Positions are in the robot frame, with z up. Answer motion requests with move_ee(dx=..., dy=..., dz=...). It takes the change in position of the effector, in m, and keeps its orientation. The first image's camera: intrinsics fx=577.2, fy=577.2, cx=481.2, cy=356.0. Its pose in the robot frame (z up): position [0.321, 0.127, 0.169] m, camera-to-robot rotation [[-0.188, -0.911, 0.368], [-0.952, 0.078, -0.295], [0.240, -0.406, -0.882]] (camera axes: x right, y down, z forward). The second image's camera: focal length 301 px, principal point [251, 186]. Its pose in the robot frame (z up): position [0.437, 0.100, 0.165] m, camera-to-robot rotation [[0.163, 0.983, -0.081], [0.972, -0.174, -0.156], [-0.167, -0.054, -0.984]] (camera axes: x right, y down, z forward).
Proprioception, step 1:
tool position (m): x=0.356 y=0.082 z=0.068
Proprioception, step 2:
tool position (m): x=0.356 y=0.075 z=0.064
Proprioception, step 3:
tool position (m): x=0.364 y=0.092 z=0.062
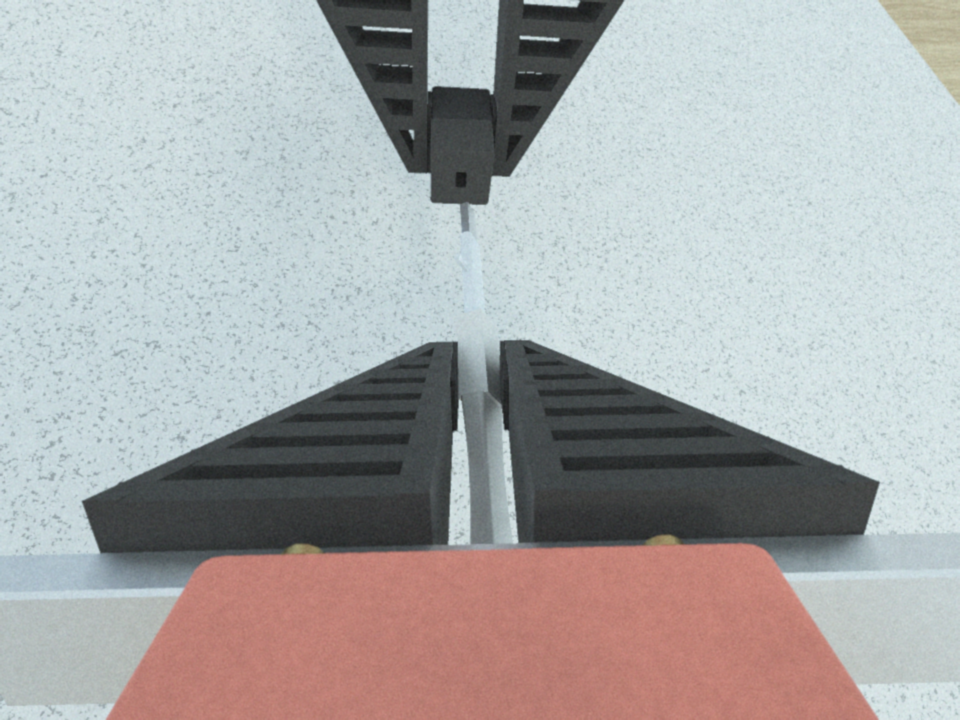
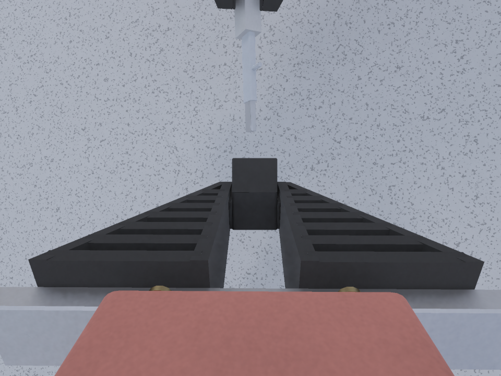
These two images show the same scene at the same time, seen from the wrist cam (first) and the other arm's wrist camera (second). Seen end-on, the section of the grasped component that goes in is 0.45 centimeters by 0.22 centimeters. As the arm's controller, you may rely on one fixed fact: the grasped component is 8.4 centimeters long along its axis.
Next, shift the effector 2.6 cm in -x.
move_ee(dx=-0.026, dy=0.000, dz=0.000)
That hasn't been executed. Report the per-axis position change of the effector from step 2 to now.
x=0.008 y=0.017 z=-0.002
